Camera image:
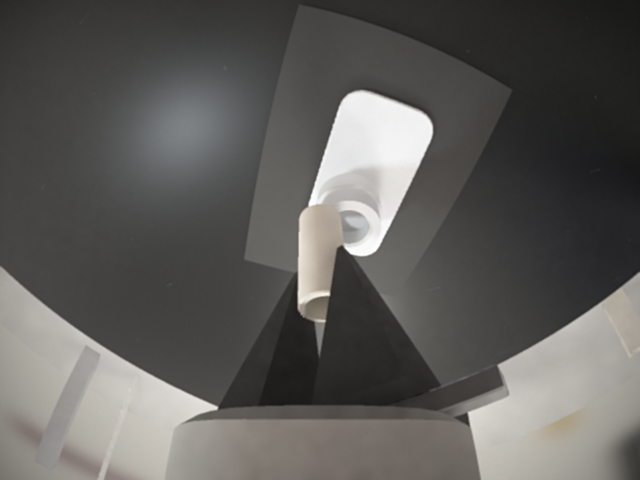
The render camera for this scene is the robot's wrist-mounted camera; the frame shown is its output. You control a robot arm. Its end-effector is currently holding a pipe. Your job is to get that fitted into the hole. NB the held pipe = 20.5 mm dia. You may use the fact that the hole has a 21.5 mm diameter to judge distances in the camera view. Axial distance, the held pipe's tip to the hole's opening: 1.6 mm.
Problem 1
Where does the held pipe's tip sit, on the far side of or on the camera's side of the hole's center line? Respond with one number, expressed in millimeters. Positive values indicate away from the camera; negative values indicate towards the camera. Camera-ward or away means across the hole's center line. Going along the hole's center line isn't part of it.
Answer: -5
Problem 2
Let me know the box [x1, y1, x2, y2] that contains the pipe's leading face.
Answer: [299, 203, 340, 235]
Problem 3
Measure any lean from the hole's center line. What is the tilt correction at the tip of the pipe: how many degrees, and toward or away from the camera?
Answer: 5° away from the camera
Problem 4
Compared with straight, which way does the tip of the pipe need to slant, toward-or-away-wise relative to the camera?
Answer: Away from the camera
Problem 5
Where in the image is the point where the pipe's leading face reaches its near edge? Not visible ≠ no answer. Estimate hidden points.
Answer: [320, 203]
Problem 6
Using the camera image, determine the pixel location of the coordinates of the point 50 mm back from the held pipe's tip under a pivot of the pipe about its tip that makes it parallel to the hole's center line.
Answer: [310, 295]
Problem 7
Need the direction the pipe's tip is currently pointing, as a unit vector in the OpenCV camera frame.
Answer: [-0.04, -0.69, 0.72]
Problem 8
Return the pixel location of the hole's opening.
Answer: [348, 229]
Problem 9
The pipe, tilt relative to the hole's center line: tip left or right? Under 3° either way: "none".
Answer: Left
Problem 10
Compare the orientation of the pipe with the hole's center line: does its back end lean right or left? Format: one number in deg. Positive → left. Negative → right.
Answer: -6
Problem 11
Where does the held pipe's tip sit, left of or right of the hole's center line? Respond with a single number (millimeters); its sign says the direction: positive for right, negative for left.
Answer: -15
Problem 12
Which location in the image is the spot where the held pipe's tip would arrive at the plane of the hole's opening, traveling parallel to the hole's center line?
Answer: [320, 218]
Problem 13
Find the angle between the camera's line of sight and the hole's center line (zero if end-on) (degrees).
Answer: 35°
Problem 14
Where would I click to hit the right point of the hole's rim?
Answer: [369, 230]
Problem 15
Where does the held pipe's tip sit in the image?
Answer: [320, 220]
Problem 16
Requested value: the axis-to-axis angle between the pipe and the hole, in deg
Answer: 8°
